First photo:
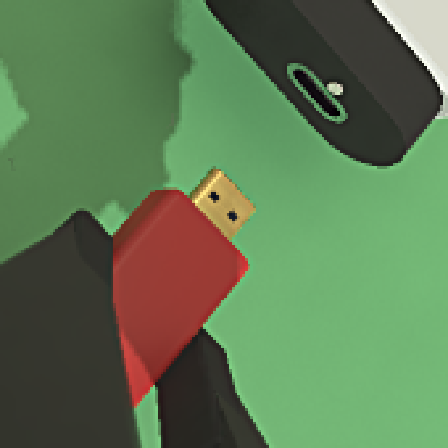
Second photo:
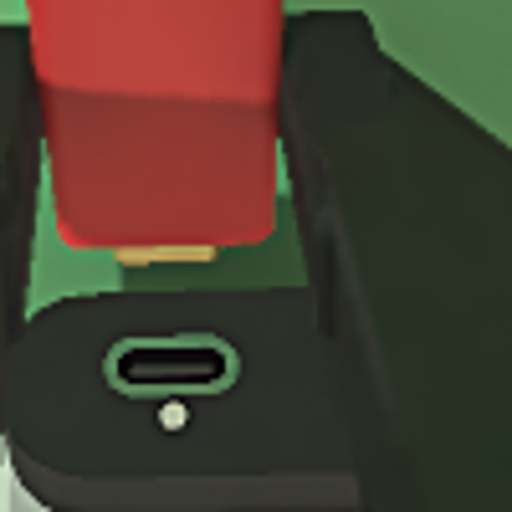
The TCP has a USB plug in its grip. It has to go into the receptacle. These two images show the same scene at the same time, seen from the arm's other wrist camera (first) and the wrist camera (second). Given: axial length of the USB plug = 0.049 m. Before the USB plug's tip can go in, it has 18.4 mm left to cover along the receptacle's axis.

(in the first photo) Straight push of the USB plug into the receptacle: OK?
Yes. It's lined up and straight, so slide it straight in.
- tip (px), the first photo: (234, 188)
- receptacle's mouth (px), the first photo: (316, 93)
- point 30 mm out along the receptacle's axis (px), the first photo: (180, 252)
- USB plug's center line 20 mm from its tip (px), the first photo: (138, 301)
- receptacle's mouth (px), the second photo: (171, 366)
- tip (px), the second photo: (166, 248)
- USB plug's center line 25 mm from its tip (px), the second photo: (156, 43)
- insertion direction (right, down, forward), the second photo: [0.07, 0.68, 0.73]
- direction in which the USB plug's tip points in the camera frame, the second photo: [0.07, 0.67, 0.73]
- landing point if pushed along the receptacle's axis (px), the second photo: (171, 364)
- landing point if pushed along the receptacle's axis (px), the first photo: (316, 93)
